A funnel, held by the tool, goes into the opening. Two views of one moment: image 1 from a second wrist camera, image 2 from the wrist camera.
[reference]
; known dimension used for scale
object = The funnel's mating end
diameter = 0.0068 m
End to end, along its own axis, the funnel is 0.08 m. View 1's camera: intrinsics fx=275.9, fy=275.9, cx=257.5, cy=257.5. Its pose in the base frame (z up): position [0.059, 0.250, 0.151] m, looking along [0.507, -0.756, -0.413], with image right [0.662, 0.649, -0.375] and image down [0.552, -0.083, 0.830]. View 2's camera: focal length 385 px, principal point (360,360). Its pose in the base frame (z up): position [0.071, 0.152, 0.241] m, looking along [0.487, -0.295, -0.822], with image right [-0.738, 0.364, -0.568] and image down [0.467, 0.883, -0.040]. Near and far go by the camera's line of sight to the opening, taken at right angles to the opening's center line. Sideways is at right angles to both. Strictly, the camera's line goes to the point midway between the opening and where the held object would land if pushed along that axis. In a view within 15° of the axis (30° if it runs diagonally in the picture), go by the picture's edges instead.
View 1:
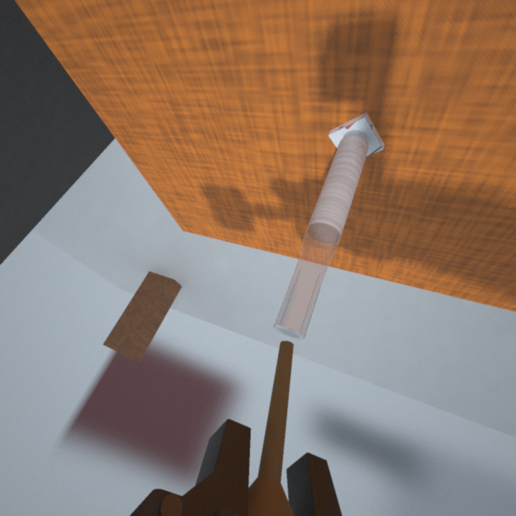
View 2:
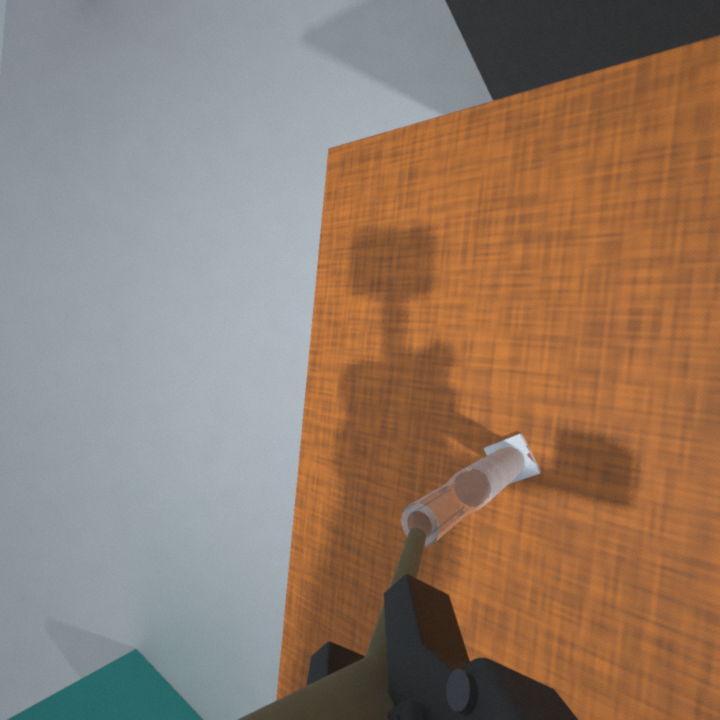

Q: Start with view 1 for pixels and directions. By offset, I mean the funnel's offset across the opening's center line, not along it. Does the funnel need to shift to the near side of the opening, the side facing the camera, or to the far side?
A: far
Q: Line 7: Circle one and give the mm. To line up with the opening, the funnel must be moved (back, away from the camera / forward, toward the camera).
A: Back, away from the camera, 1.9 mm
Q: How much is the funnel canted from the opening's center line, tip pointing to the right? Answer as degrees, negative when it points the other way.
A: -10
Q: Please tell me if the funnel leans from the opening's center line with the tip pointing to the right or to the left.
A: left
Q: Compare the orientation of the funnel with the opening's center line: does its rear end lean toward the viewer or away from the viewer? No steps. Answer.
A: toward
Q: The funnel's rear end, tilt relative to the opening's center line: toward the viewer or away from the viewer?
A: toward
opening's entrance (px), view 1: (288,333)
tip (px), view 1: (286,344)
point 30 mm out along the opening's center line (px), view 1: (261,409)
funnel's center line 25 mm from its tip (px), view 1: (278,411)
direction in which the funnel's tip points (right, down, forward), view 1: [0.19, -0.69, 0.70]
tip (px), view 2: (417,535)
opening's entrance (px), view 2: (419,524)
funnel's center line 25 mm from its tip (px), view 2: (398,599)
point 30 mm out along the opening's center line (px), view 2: (368,561)
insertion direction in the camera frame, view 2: [0.57, 0.04, 0.82]
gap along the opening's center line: 4.8 mm
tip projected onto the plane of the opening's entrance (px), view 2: (424,530)
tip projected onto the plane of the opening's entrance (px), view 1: (290,333)
